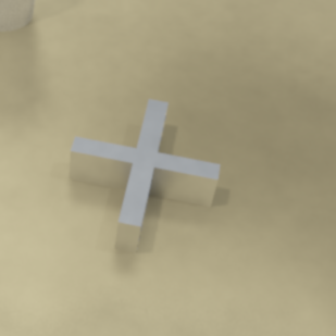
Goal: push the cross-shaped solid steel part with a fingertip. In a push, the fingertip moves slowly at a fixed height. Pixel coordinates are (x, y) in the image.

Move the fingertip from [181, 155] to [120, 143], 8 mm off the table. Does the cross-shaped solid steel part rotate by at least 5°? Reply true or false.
true
